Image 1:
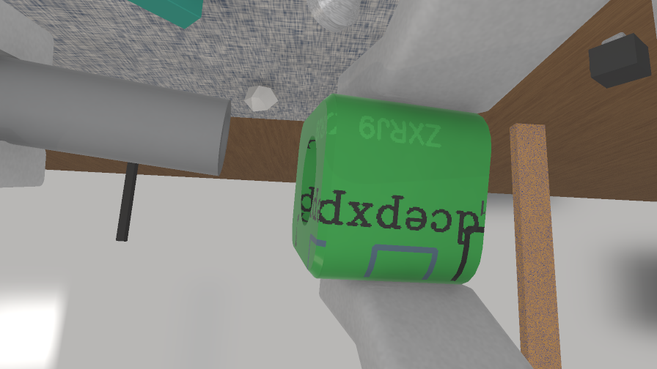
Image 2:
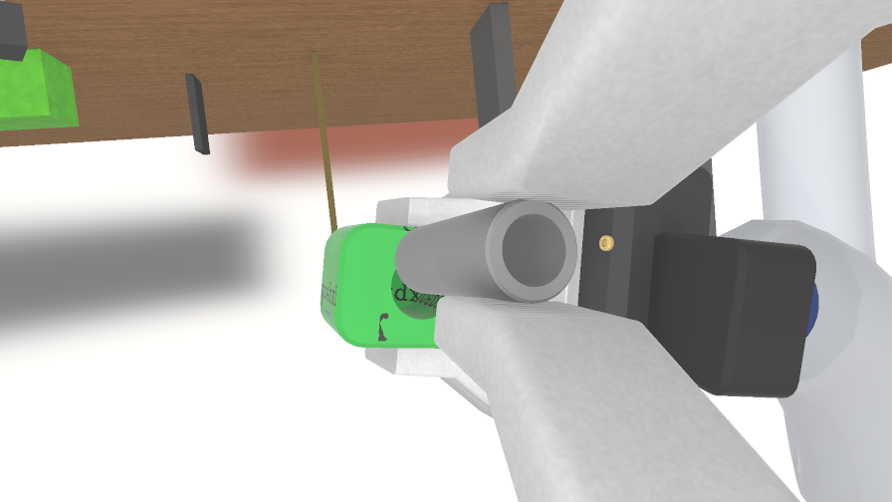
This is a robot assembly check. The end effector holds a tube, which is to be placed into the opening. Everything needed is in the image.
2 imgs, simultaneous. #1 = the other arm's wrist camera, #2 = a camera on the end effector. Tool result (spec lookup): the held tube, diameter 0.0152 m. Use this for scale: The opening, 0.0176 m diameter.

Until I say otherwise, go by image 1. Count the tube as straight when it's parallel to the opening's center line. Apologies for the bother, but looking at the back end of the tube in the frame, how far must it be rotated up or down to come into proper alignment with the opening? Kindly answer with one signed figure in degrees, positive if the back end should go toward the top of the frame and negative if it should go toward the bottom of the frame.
-4°
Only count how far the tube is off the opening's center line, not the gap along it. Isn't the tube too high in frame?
Yes
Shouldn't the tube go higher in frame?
No
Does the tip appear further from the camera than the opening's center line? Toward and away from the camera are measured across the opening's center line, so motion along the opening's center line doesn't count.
yes
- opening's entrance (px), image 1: [308, 180]
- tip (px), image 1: [224, 138]
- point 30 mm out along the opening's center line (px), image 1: [141, 165]
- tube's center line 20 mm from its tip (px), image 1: [116, 119]
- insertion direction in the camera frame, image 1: [0.98, 0.09, 0.19]
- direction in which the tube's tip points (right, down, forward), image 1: [0.97, 0.15, 0.19]
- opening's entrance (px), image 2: [424, 285]
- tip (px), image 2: [427, 259]
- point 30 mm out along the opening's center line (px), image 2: [471, 297]
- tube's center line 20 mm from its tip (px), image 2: [462, 256]
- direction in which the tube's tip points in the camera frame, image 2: [-0.37, 0.05, 0.93]
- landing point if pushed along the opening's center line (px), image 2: [405, 257]
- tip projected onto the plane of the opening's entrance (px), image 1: [307, 147]
